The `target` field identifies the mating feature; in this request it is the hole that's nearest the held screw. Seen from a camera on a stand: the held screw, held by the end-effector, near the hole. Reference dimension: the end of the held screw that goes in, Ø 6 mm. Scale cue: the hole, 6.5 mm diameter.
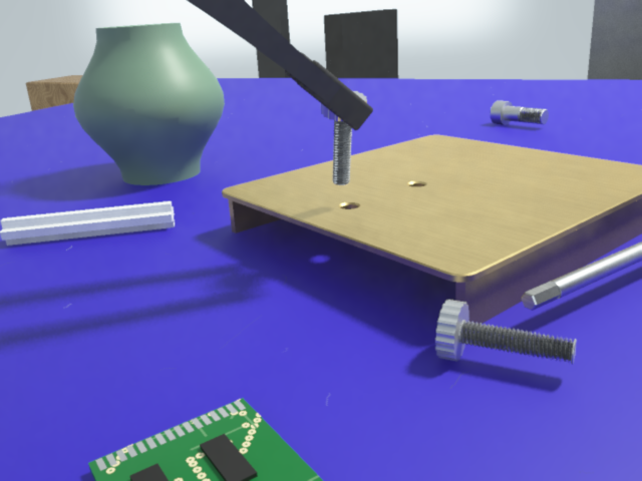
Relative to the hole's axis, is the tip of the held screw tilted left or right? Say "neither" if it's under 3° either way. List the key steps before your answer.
Tip at (341, 181)
20 mm back along its center line: (342, 127)
If it were straight, that would be at (338, 122)
The difference has a component of 4.5 px right
At about 3.1 px/mm, that's 4.5 / 3.1 = 1.5 mm
Its back end leans asin(1.5 / 20) = 4° that way, so its tip points left
=> Left
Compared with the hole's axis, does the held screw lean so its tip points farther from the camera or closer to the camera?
Farther
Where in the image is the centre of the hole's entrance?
(349, 205)
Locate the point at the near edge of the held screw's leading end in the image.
(341, 186)
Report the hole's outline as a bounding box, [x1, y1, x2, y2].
[340, 202, 358, 208]
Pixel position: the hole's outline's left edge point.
(340, 206)
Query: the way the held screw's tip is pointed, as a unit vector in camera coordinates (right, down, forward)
[-0.01, 0.80, 0.60]
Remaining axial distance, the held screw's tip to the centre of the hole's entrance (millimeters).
8.9 mm
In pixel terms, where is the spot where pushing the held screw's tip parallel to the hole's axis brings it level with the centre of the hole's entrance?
(342, 206)
